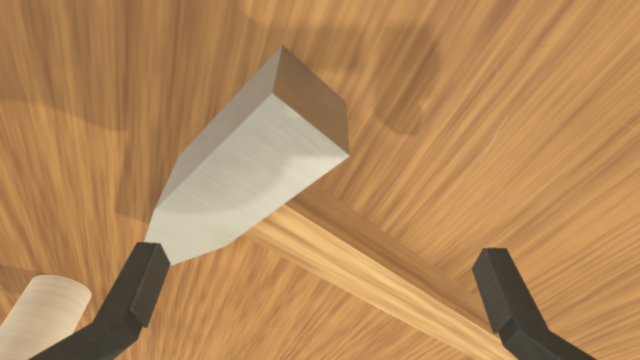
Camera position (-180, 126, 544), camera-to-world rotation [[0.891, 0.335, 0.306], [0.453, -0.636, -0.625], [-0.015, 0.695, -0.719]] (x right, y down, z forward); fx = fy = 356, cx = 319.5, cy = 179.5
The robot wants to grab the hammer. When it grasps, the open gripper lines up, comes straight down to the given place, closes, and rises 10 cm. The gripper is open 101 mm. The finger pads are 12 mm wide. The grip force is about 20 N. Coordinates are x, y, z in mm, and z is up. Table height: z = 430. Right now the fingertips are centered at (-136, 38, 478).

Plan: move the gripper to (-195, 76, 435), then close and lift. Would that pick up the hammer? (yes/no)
no

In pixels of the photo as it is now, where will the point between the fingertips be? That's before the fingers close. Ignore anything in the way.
(204, 15)

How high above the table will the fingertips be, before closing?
5 mm

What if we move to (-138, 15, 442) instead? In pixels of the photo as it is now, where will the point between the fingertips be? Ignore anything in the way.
(293, 209)

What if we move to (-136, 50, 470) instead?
(337, 214)

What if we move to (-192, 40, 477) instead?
(143, 192)
